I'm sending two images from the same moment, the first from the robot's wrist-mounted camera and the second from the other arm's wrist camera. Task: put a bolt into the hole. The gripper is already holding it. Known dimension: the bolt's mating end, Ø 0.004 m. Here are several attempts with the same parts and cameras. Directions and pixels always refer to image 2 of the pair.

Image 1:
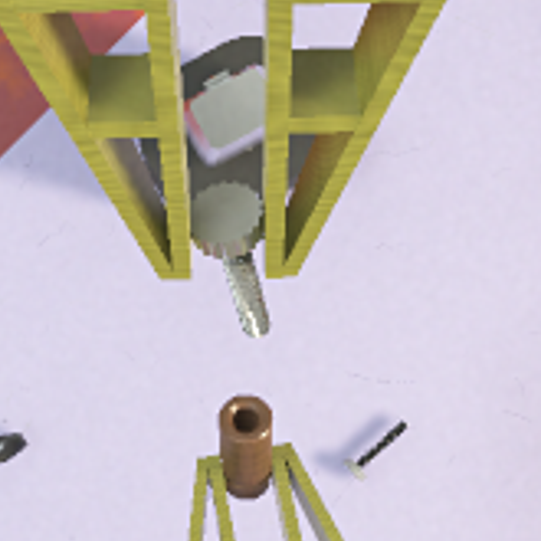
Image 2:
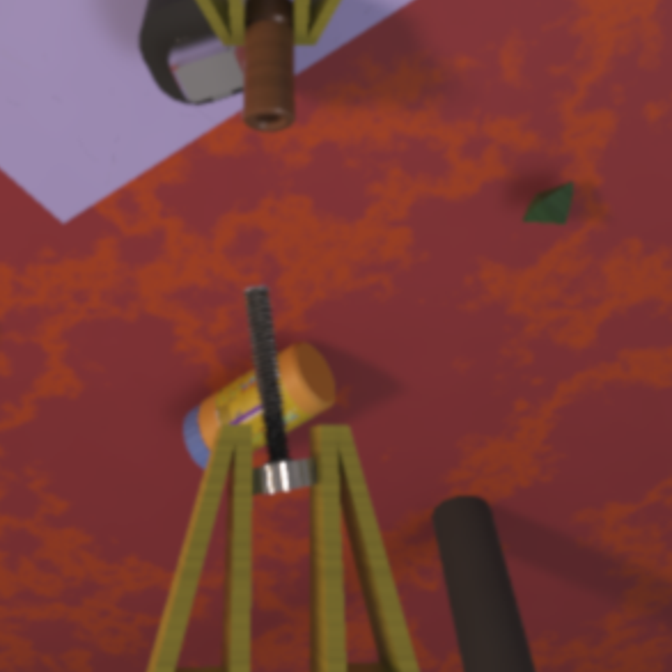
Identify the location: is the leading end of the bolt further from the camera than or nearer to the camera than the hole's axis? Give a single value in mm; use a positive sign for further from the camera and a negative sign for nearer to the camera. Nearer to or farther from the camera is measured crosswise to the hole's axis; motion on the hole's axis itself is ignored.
-0.2
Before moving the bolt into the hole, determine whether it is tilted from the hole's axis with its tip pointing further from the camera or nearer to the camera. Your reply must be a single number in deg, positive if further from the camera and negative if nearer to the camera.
-2.0
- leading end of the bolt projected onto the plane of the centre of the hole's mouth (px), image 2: (258, 121)

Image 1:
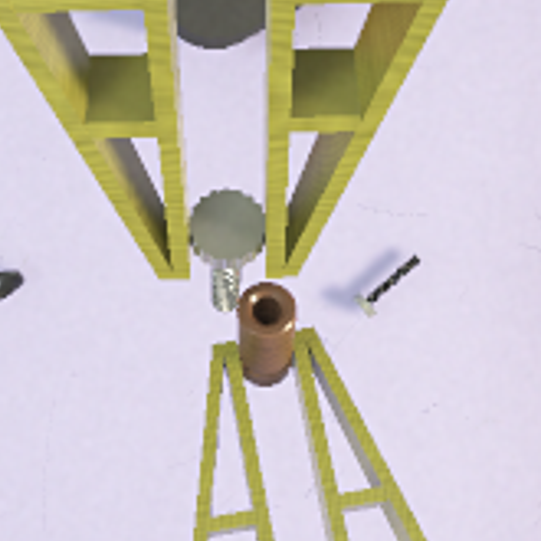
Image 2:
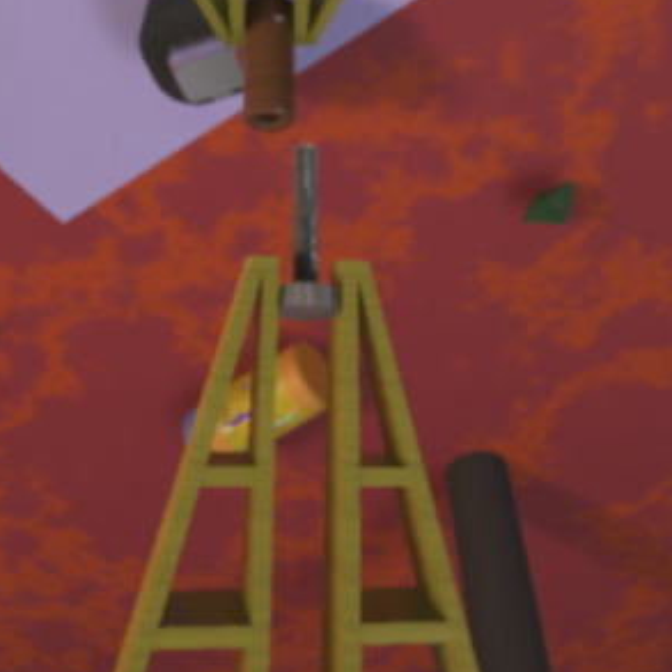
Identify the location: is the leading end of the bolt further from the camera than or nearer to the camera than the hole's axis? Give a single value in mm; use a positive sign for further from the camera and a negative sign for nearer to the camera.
+0.6
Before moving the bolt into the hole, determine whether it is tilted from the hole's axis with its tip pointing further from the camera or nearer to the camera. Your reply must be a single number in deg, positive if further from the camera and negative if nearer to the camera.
+2.7
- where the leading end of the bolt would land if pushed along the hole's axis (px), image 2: (305, 123)

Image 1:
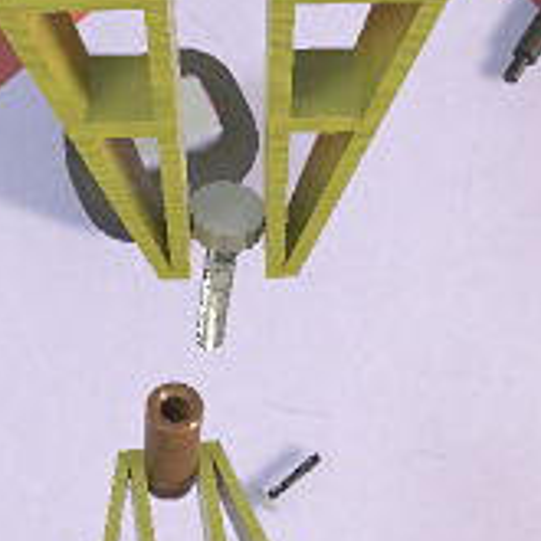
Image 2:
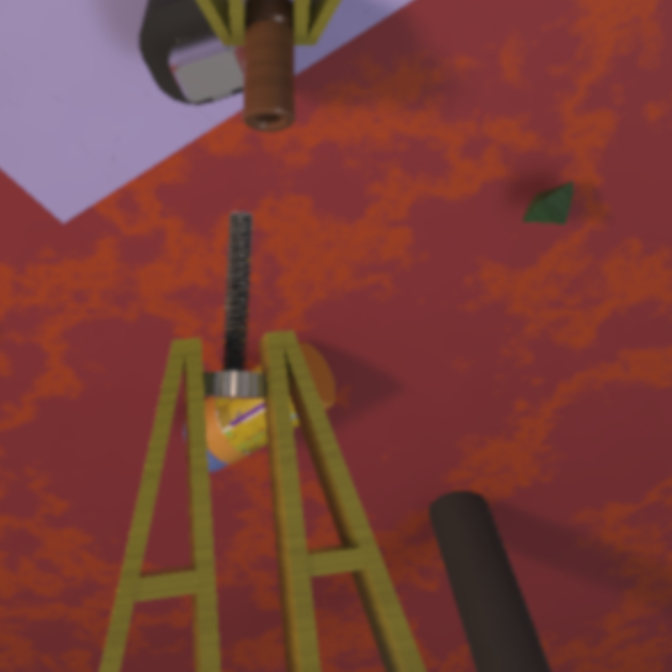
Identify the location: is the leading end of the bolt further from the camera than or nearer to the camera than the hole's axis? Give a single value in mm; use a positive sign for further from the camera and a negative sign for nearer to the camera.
+0.9
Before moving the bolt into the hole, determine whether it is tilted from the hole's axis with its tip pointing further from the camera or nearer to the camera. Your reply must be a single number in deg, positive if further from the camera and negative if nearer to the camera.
-4.1
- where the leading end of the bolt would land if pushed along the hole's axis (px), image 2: (243, 123)

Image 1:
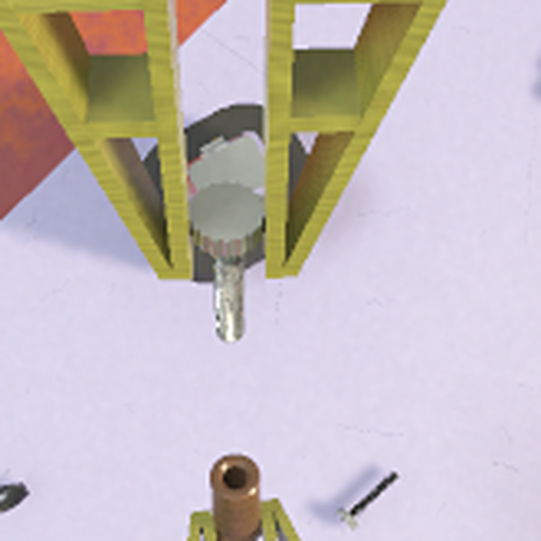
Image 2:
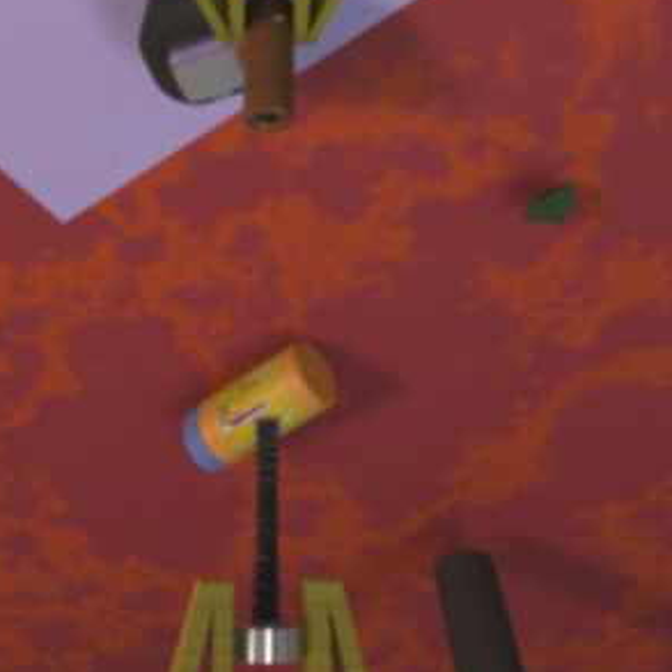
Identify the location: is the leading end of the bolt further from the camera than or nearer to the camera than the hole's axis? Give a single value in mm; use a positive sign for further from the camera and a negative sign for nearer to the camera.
0.0
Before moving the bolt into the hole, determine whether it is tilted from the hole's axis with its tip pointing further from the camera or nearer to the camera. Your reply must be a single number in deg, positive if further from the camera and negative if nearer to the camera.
0.0
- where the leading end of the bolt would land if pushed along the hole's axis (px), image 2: (268, 121)
